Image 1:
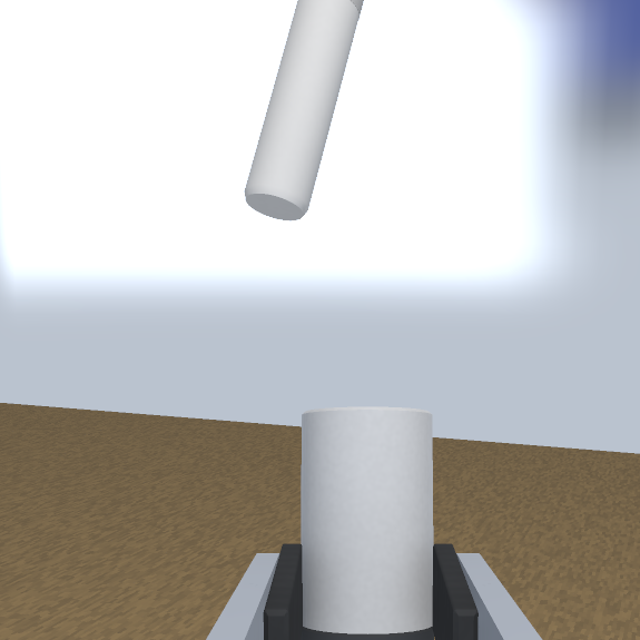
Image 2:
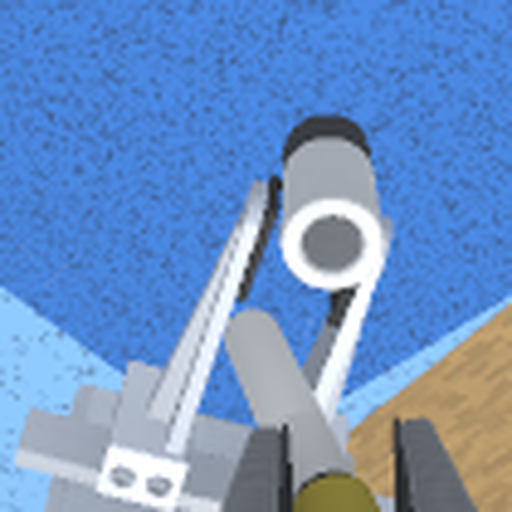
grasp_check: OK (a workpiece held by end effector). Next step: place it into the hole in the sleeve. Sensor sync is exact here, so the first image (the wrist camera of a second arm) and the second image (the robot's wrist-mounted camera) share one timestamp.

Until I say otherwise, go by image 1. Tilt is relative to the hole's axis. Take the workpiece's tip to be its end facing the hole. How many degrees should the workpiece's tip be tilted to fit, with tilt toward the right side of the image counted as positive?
14°
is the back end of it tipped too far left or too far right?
right
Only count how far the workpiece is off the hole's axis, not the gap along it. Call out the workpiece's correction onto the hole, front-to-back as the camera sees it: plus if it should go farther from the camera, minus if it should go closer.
+5 mm
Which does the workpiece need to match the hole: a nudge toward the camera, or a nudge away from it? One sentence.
It needs a nudge away from the camera.
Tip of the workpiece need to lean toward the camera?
No
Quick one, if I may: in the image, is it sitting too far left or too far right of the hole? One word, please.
left
